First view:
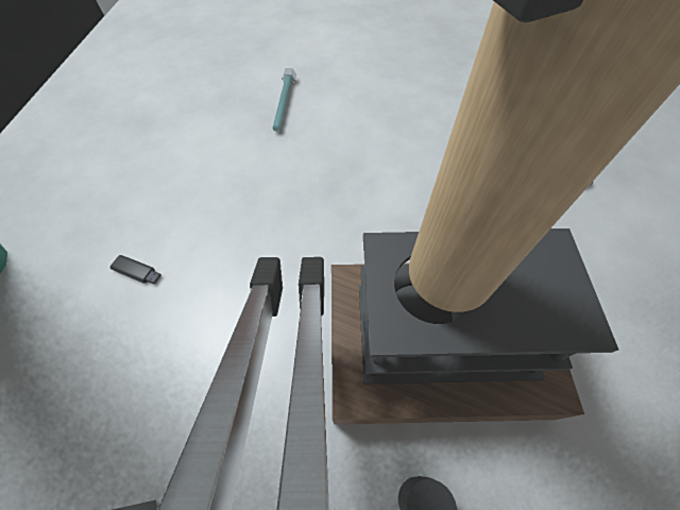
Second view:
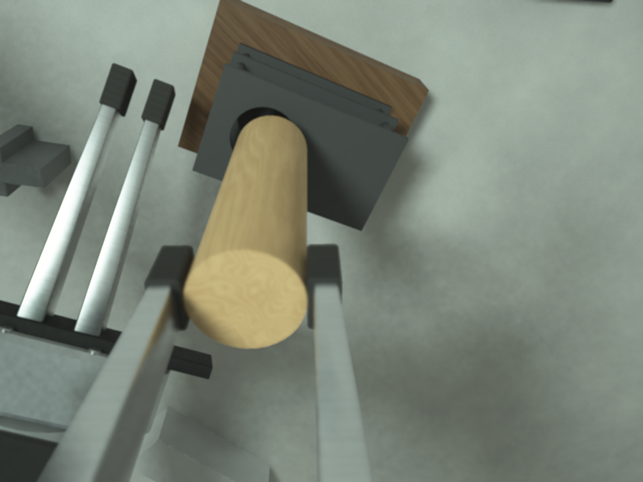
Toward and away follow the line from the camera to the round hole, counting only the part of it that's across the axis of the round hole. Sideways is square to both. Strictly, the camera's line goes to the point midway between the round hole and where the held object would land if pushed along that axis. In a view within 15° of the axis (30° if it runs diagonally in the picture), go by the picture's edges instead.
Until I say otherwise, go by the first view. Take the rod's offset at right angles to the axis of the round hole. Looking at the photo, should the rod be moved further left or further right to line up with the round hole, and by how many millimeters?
Further left, 3.1 mm
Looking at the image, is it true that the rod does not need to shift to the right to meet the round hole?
Yes
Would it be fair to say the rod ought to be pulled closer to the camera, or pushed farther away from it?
pulled
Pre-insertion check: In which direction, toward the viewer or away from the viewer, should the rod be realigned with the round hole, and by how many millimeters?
Toward the viewer, 2.9 mm
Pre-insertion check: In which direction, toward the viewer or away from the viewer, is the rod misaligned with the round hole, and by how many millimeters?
Away from the viewer, 2.9 mm
